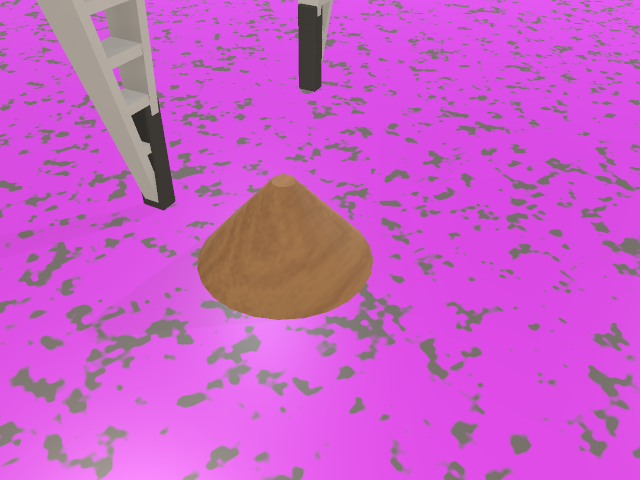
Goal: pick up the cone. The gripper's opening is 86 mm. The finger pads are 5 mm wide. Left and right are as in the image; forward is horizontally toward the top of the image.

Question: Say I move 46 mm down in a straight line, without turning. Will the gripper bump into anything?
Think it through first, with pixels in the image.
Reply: Path of the gripper's tip: (246, 136) to (254, 241)
Height above the table: 36 mm to -10 mm
After 37 mm, a finger hits the table at (305, 162).
Answer: Yes.
